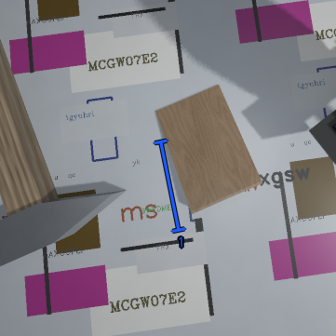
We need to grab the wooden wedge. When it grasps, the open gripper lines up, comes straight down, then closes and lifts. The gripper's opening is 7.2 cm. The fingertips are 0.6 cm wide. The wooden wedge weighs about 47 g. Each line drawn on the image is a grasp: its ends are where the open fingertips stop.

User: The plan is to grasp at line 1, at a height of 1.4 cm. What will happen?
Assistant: The fingers miss it, and close on air.
